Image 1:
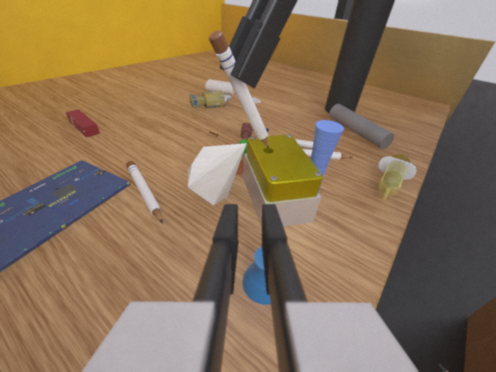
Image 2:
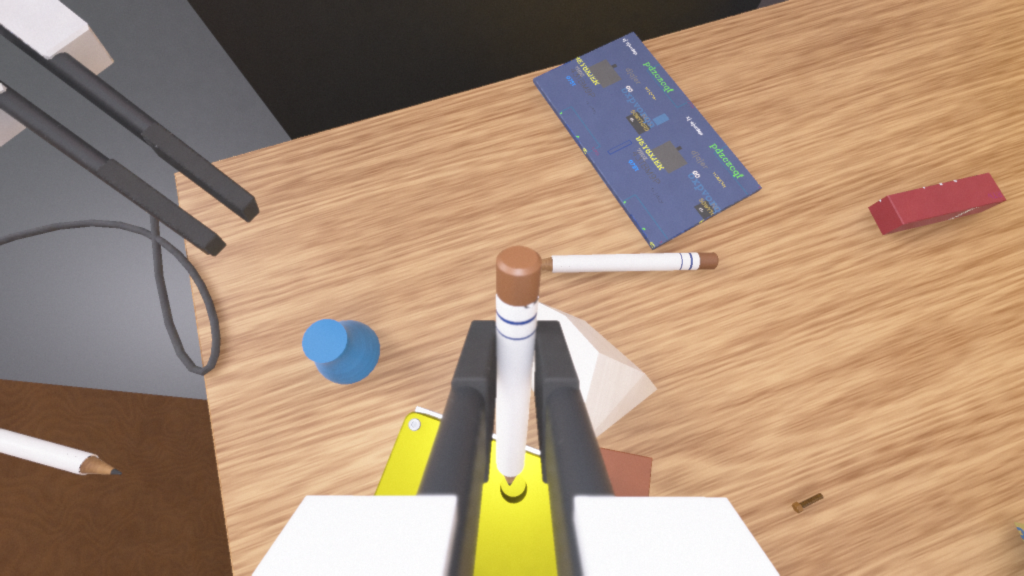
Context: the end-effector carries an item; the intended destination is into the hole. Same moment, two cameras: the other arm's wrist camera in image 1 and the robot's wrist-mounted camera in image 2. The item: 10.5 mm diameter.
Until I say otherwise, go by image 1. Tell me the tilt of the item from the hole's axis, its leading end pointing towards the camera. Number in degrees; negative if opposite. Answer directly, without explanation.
-19
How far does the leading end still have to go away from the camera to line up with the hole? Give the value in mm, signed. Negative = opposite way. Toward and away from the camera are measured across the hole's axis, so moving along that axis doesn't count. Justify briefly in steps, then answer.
Leading end at (268, 147), hole at (268, 150)
Gap along the axis ≈ 4.7 mm
Pushed straight in, it lands at (267, 151)
Its miss has a component of 1.2 px nearer to the camera
Scale that way ≈ 0.49 px/mm
Offset = 1.2 / 0.49 = 2.4 mm
So: 2.4
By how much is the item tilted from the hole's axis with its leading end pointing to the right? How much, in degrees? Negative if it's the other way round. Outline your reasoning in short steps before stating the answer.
Leading end at (268, 147)
50 mm back along its center line: (251, 111)
If it were straight, that would be at (274, 100)
The difference has a component of 21.5 px to the left
At about 1.11 px/mm, that's 21.5 / 1.11 = 19.4 mm
Its back end leans asin(19.4 / 50) = 23° that way, so its leading end points to the right
So: 23
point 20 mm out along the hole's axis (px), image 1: (270, 133)
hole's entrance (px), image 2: (513, 488)
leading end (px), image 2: (509, 484)
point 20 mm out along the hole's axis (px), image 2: (514, 495)
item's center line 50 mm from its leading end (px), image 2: (512, 419)
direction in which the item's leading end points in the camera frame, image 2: [-0.02, 0.73, 0.68]
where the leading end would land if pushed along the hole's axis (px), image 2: (509, 483)
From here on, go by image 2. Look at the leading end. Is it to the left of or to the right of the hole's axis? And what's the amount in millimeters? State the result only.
left, 1.7 mm
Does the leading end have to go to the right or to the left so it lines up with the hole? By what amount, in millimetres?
right, 1.7 mm
